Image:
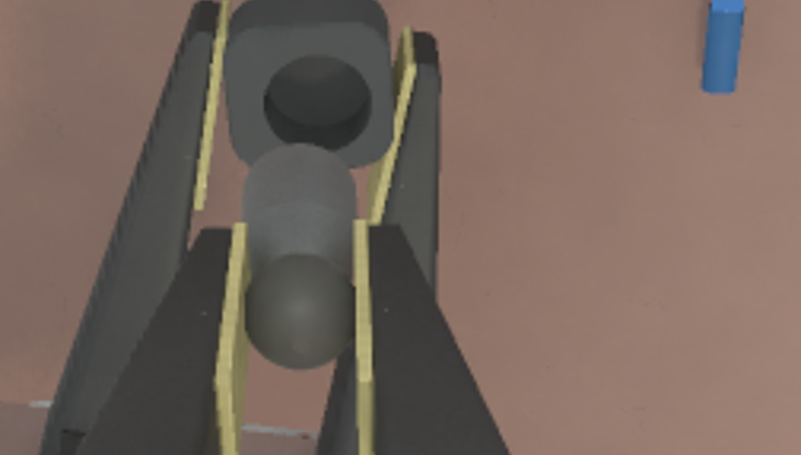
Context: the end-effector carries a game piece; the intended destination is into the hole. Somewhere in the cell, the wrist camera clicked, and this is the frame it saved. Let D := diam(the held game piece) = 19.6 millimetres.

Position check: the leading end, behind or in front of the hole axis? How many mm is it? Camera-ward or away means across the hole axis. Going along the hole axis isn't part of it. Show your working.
Leading end at (299, 192), hole at (317, 105)
Gap along the axis ≈ 29.5 mm
Pushed straight in, it lands at (302, 116)
Its miss has a component of 11.7 px away from the viewer
Scale that way ≈ 4.72 px/mm
Offset = 11.7 / 4.72 = 2.5 mm
Answer: 2.5 mm behind
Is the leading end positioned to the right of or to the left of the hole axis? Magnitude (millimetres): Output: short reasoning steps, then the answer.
Leading end at (299, 192), hole at (317, 105)
Gap along the axis ≈ 29.5 mm
Pushed straight in, it lands at (302, 116)
Its miss has a component of 14.5 px to the left
Scale that way ≈ 5.24 px/mm
Offset = 14.5 / 5.24 = 2.8 mm
Answer: 2.8 mm left
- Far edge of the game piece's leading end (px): (298, 238)
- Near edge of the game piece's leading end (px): (301, 144)
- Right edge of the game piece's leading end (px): (353, 193)
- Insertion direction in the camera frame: [0.01, -0.51, 0.86]
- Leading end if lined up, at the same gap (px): (316, 180)
